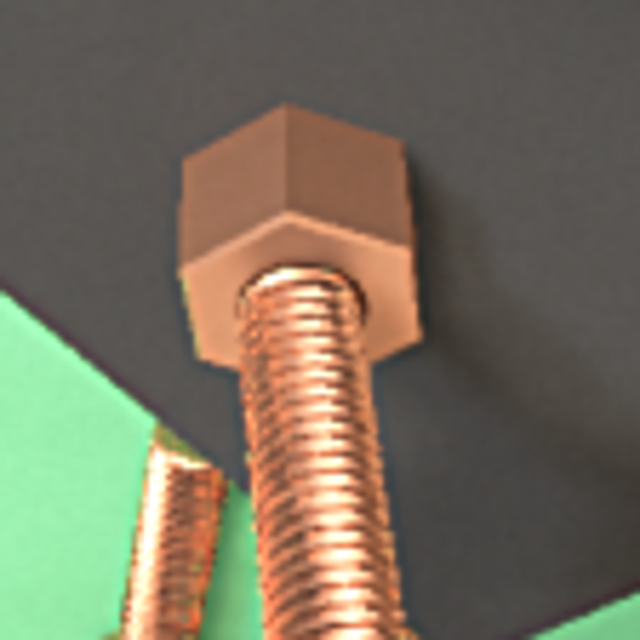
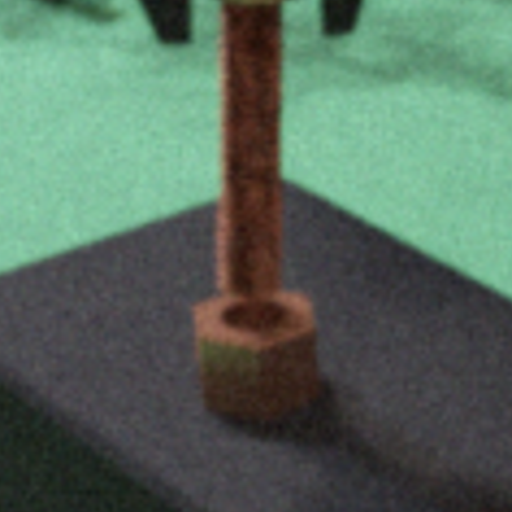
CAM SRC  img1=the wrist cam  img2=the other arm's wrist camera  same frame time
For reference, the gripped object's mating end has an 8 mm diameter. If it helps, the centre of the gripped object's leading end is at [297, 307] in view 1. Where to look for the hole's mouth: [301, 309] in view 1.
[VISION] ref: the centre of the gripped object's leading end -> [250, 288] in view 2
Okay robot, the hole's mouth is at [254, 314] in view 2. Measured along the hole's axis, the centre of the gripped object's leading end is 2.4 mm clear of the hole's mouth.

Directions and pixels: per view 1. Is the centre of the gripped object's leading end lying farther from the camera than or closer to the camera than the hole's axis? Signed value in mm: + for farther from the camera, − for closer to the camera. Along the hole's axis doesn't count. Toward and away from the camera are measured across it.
-3
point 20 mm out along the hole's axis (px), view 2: [242, 168]
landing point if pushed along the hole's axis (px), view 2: [252, 305]
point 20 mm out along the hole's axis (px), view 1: [306, 557]

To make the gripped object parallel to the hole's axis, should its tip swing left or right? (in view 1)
right

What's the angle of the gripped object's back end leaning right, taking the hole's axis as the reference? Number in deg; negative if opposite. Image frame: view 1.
4
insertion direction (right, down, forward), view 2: [-0.01, 0.85, 0.53]
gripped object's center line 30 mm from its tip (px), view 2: [251, 65]

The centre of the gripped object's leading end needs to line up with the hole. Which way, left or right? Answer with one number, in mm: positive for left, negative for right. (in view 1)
0
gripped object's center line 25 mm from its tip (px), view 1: [334, 633]
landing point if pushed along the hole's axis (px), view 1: [296, 280]
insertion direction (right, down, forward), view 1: [-0.04, -0.73, 0.68]
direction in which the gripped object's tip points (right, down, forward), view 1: [-0.11, -0.73, 0.67]

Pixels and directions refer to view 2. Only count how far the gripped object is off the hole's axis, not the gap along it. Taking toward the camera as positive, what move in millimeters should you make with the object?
3 mm

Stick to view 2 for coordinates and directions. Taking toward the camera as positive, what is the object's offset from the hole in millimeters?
-3 mm
